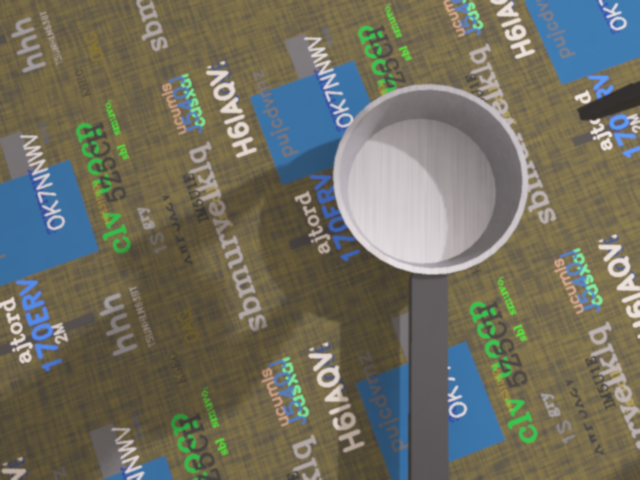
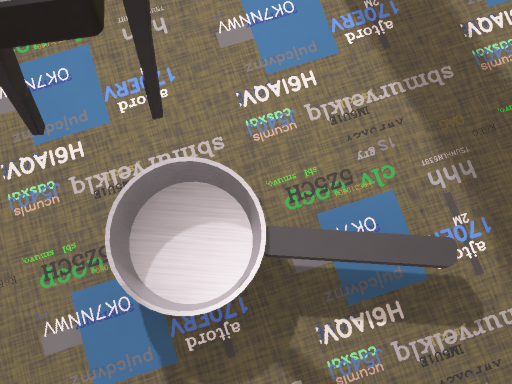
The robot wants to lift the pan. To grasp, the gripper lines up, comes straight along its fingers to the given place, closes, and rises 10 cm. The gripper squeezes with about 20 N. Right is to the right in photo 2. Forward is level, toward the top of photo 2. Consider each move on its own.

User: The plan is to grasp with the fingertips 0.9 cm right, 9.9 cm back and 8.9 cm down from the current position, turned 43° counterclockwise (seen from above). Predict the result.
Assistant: It swings in the fingers, since they grip too far from its center of mass.

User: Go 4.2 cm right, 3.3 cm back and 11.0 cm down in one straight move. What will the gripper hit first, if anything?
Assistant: The pan

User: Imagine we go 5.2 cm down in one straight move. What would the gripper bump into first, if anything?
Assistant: Nothing

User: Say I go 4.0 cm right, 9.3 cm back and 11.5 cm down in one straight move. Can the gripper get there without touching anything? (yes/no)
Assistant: no

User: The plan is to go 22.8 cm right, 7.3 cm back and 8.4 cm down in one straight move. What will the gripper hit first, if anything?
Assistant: The pan
